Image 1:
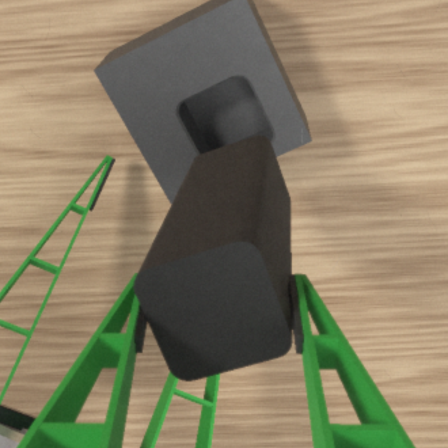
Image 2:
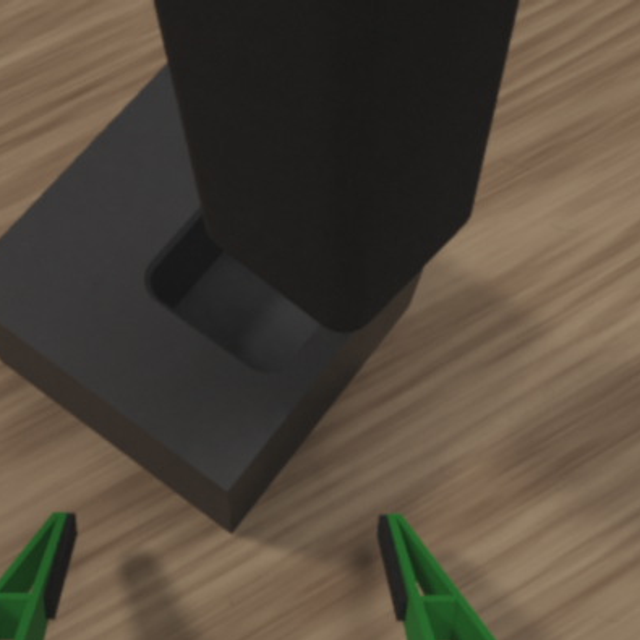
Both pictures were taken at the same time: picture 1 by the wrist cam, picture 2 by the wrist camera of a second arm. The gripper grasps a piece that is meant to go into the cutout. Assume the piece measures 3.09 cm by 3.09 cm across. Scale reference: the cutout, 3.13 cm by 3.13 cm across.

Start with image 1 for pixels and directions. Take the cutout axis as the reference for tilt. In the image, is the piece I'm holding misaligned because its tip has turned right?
Yes

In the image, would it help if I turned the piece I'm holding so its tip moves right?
No

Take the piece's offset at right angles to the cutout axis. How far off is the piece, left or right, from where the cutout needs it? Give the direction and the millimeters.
7.6 mm right

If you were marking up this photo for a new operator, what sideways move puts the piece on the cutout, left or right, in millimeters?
Left, 7.6 mm

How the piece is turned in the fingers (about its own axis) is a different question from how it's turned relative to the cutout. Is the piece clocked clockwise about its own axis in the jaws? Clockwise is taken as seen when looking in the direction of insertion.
no

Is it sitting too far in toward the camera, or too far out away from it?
Too far out away from it

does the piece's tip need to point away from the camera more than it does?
no

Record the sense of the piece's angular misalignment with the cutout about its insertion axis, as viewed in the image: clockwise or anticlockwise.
clockwise

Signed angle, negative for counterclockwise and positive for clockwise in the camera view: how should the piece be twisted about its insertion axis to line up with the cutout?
-6°

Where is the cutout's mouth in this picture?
(225, 124)

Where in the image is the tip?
(241, 183)

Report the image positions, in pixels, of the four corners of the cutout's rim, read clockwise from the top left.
(173, 106), (243, 73), (277, 141), (209, 172)

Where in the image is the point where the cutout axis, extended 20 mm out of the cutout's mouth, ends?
(224, 140)

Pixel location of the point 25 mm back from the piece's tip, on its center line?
(236, 205)

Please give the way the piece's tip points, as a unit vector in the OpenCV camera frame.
[0.08, -0.34, 0.94]

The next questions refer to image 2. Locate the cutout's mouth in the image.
(257, 268)

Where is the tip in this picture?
(337, 215)

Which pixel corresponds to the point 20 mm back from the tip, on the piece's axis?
(337, 123)

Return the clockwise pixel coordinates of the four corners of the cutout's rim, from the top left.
(241, 166), (375, 253), (274, 378), (138, 283)

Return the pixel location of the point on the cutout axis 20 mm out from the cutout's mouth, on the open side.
(258, 209)

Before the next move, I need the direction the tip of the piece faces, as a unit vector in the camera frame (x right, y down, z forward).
[0.10, 0.37, 0.92]

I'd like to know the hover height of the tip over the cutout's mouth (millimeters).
31.5

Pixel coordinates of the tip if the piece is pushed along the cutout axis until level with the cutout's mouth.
(321, 308)

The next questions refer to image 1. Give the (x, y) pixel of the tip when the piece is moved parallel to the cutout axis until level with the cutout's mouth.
(242, 153)
